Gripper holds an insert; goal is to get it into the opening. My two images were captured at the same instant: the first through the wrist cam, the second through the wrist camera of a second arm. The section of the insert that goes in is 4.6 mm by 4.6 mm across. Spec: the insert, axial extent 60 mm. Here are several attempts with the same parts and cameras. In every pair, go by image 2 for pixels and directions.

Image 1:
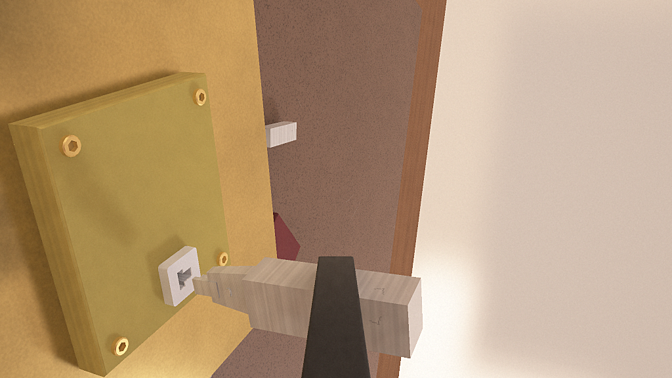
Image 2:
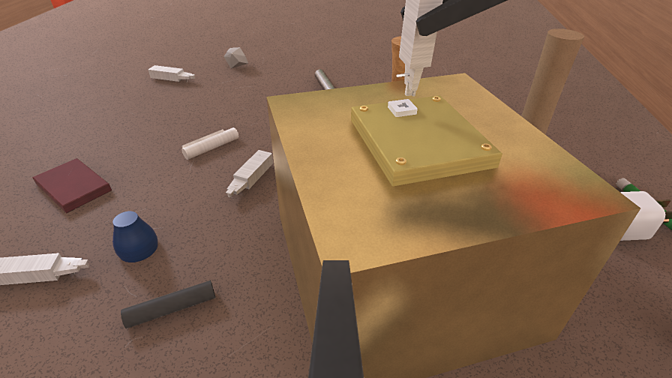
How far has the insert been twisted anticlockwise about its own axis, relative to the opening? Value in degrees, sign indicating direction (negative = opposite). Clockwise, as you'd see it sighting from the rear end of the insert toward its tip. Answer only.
0.0
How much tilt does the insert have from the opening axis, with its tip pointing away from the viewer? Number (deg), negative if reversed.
3.5
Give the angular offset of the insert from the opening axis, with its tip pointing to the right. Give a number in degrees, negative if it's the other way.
-1.2
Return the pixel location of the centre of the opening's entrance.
[402, 105]
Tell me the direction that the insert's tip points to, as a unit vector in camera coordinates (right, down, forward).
[-0.01, 0.73, 0.68]

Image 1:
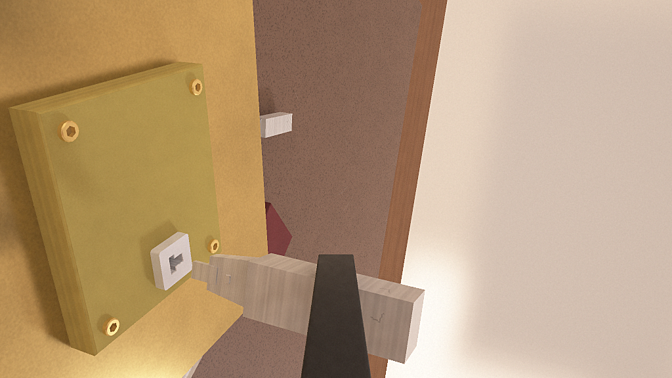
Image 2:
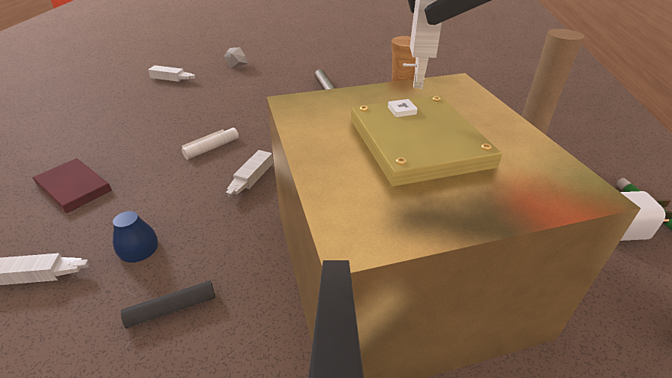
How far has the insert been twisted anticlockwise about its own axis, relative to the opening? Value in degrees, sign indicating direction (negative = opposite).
-18.3
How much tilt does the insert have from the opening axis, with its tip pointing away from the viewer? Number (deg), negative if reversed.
0.0
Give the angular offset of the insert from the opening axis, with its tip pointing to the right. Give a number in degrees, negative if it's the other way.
0.1
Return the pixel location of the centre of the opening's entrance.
[402, 105]
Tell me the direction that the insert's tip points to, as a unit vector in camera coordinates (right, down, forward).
[0.00, 0.78, 0.63]

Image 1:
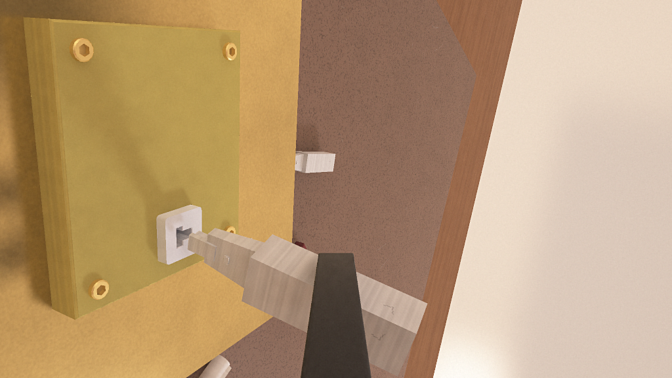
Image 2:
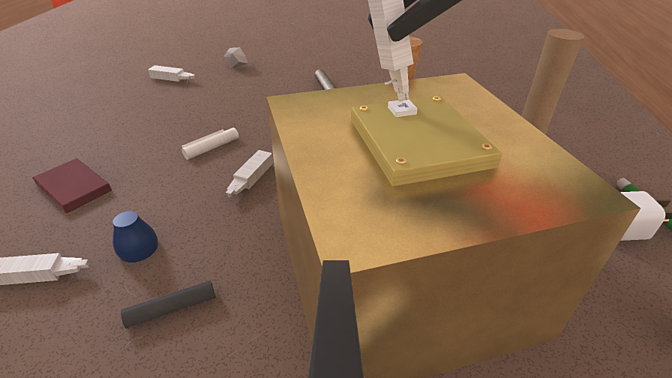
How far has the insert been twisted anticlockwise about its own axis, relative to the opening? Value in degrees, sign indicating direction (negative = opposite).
8.8
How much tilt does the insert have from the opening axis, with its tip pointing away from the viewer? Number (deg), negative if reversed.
-8.1
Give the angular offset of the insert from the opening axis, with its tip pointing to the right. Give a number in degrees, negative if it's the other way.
16.5
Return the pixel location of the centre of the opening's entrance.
[402, 105]
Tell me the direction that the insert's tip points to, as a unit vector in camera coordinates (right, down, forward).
[0.25, 0.85, 0.46]

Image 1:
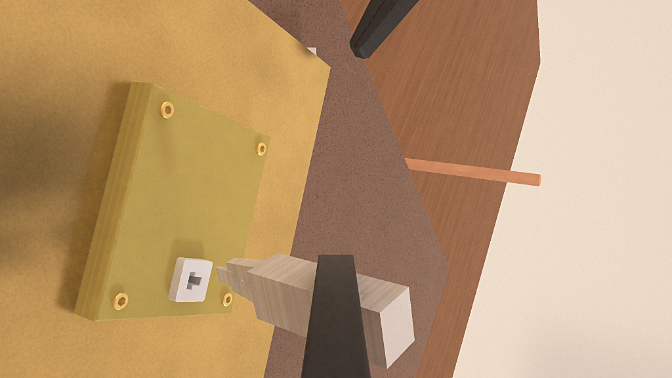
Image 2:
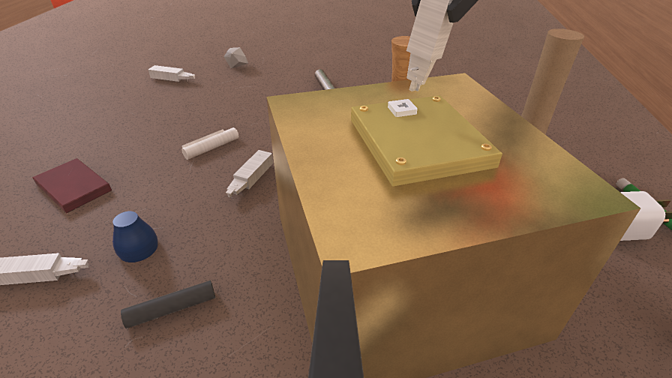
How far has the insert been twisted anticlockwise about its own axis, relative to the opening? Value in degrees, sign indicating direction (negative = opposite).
31.4
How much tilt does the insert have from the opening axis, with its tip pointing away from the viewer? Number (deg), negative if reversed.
-4.7
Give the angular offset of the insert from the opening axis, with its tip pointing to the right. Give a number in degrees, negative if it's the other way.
-9.5
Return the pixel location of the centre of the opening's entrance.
[402, 105]
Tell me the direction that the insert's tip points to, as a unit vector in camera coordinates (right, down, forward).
[-0.18, 0.79, 0.58]
